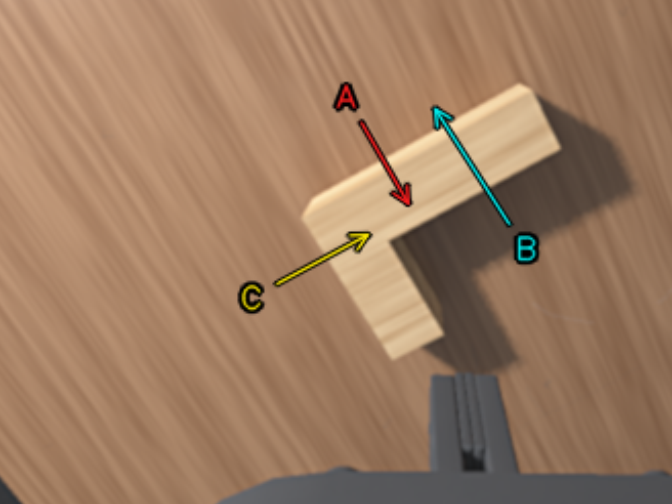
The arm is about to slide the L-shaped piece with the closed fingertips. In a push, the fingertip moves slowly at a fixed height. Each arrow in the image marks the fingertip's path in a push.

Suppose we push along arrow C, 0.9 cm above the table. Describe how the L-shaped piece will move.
It slides along with almost no turn.
